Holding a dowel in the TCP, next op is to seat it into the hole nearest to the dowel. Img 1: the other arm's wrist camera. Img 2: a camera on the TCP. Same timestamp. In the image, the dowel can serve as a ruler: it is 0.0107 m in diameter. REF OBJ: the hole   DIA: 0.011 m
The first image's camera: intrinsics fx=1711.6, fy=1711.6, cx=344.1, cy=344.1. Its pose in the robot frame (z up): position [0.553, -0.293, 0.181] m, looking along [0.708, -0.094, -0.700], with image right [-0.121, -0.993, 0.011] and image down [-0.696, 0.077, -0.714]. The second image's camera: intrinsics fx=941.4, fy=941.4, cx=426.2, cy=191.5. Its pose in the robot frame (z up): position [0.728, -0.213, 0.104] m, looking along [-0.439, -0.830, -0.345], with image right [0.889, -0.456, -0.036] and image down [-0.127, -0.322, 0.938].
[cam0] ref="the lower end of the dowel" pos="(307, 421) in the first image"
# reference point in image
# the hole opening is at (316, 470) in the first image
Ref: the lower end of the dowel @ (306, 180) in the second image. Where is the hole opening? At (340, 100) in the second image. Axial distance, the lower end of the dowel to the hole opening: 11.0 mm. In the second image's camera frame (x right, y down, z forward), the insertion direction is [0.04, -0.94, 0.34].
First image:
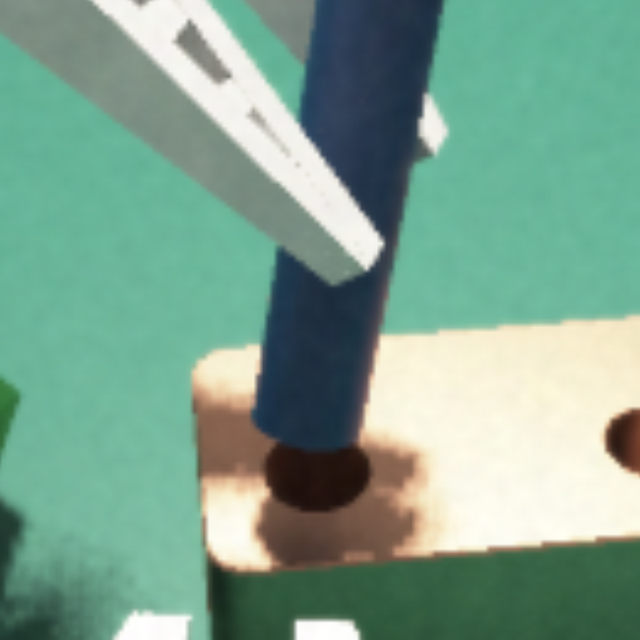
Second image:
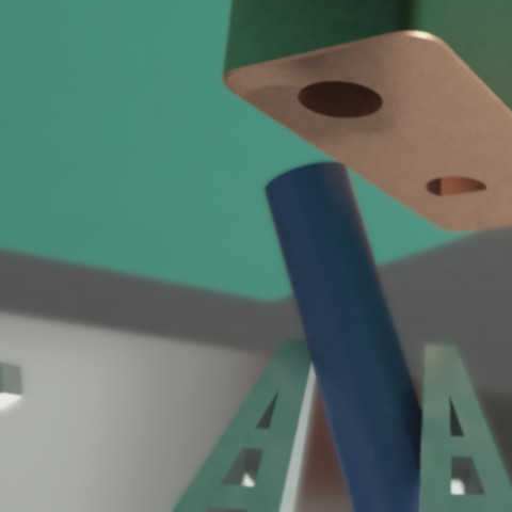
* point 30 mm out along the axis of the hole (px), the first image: (316, 246)
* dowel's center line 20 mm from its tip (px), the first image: (340, 228)
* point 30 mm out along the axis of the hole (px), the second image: (323, 330)
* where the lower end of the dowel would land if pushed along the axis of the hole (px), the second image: (312, 100)
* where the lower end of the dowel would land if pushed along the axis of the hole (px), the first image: (307, 497)
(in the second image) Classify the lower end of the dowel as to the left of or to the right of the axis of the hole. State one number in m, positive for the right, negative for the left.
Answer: -0.0035
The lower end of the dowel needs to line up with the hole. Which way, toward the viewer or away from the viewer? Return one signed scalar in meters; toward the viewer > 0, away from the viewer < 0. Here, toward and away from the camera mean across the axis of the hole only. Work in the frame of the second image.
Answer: 0.0009
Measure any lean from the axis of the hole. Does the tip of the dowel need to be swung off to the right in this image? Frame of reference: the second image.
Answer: Yes.
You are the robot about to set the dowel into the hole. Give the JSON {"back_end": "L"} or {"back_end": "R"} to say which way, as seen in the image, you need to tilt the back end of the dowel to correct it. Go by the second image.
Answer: {"back_end": "L"}
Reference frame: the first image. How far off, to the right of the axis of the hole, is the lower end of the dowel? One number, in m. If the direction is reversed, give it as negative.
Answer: -0.0009
